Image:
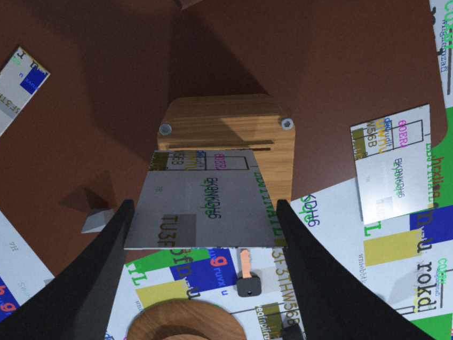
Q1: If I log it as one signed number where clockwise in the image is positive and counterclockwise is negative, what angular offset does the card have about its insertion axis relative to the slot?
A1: 3°

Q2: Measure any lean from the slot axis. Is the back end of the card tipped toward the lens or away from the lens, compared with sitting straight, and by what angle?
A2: Away from the lens, 2°

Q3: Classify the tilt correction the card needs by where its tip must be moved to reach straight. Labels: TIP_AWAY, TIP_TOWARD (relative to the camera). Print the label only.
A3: TIP_AWAY

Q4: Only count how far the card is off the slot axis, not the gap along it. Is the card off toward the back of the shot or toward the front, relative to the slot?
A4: Toward the front

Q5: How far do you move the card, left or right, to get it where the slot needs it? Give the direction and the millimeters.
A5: 10.0 mm right
